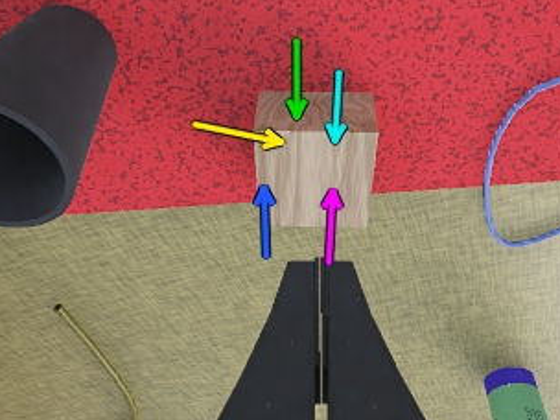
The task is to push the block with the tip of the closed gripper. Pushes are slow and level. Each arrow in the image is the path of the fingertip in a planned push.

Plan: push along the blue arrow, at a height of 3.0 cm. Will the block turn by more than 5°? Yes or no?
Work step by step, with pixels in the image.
The push goes from [266, 256] to [264, 188].
In the image, it goes mostly up.
The center of mass is at [314, 161]. Projected to the push's height, it's at [314, 175].
The push's line passes left of the center of mass.
Pushing up, left of the center of mass, turns it clockwise.
Answer: Yes
